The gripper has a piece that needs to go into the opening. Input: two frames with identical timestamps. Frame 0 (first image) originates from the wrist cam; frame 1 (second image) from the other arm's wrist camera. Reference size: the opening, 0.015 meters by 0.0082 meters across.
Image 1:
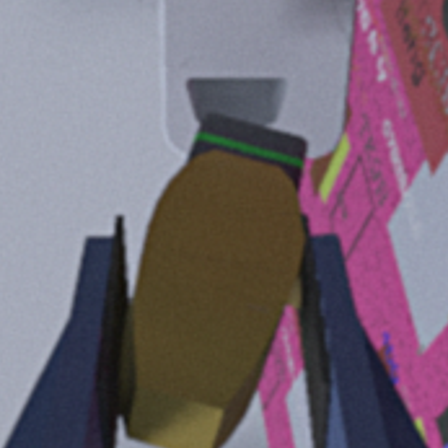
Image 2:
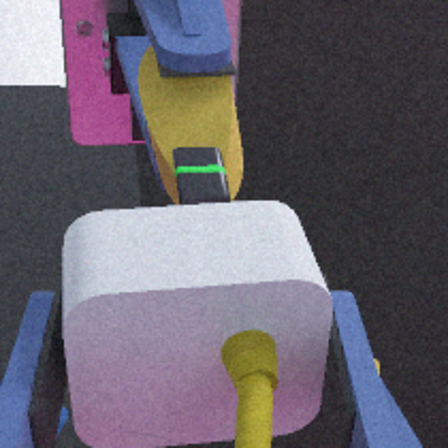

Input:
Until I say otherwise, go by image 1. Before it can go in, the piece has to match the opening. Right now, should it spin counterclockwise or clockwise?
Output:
counterclockwise

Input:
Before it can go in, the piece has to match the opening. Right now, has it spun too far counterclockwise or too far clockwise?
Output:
clockwise

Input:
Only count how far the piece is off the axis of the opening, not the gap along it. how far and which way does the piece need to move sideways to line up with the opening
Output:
1.6 mm left

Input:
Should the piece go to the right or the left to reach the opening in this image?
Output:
The left

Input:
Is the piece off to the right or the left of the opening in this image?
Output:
The right

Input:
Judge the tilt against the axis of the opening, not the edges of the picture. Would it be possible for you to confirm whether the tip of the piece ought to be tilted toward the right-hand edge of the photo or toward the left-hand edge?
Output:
It ought to be tilted toward the left-hand edge.

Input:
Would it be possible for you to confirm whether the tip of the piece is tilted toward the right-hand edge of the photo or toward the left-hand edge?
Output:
It is tilted toward the right-hand edge.
